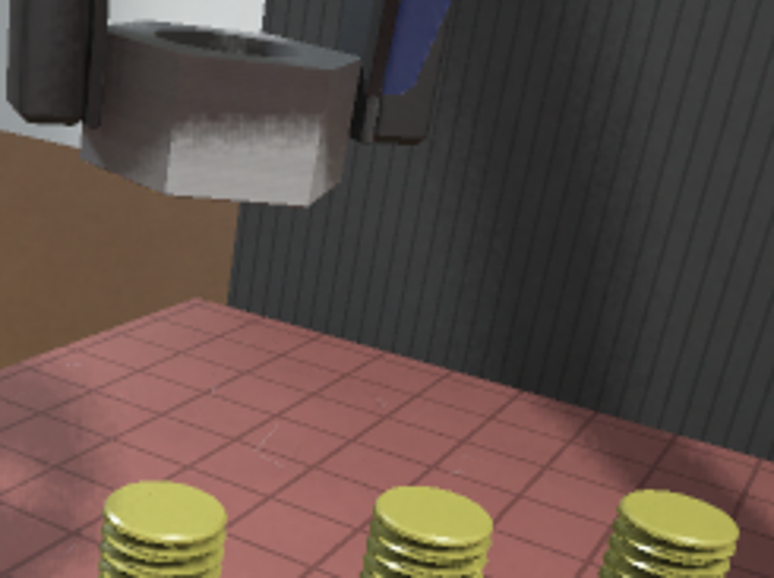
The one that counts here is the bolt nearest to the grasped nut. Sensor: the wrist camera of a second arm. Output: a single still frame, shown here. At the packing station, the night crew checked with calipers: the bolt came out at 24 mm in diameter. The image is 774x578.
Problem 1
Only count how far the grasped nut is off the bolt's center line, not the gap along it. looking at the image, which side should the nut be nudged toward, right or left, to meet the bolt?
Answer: left
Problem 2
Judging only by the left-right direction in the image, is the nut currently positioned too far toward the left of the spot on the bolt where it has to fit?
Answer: No
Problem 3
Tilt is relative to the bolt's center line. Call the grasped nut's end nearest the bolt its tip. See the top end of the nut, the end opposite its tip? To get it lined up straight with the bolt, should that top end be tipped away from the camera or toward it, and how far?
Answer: Away from the camera, 2 degrees.
